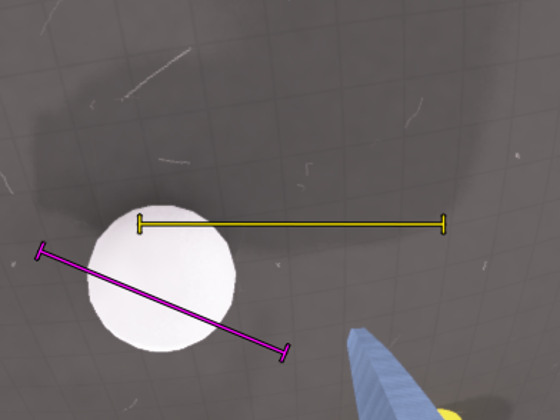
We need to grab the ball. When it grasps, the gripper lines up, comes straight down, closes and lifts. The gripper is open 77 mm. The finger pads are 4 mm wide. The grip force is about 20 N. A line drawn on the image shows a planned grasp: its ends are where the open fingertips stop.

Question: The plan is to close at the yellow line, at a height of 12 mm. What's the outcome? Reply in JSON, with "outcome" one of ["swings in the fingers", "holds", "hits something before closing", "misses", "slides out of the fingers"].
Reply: {"outcome": "hits something before closing"}
